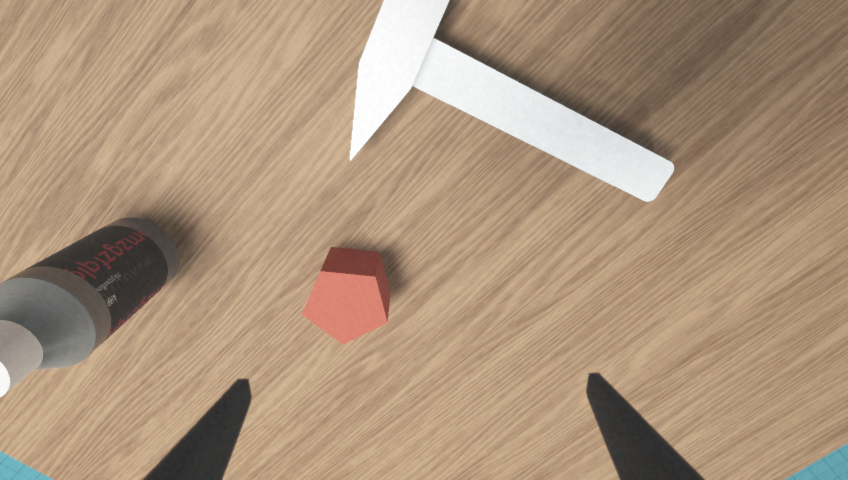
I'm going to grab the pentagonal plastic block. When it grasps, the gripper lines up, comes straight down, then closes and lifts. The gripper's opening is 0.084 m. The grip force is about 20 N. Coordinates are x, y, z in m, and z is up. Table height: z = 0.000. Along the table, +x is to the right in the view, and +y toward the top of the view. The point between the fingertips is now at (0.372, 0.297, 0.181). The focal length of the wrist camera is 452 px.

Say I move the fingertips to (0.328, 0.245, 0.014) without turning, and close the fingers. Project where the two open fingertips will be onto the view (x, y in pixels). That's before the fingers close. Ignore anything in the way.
(281, 275) and (414, 273)

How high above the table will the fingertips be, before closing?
0.014 m

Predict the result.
It's held firmly, and lifts cleanly.

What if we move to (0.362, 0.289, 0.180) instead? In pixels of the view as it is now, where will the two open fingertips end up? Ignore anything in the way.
(213, 410) and (541, 404)

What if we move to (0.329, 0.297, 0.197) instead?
(22, 441) and (415, 434)
